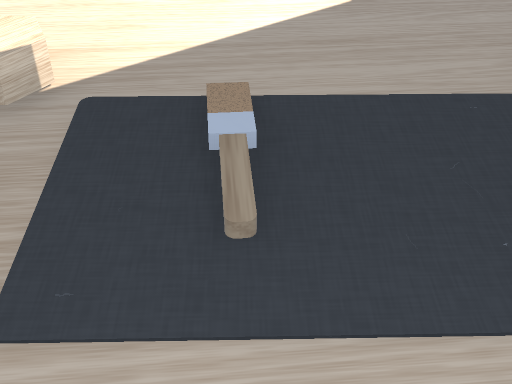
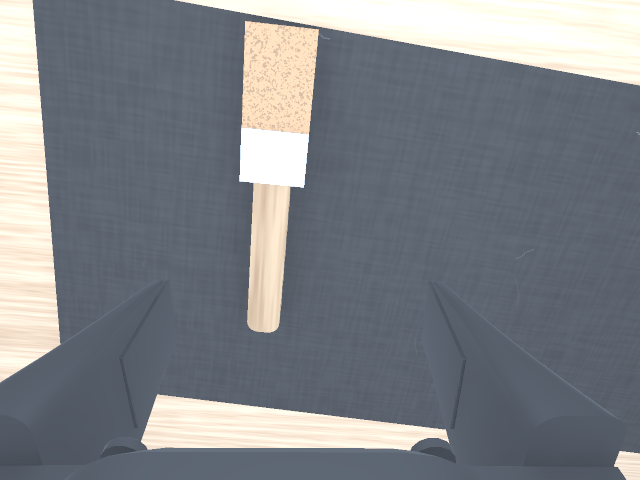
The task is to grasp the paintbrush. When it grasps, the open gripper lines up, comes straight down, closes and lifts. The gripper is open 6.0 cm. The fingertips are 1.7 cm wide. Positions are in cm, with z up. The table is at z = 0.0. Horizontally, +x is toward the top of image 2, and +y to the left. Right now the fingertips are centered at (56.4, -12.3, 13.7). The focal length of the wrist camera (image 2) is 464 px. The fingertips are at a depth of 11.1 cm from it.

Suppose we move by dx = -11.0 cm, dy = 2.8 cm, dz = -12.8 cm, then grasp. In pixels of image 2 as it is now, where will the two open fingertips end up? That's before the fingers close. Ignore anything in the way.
(211, 348) and (313, 348)

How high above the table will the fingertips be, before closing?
0.9 cm

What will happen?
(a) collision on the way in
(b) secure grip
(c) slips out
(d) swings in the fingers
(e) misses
e
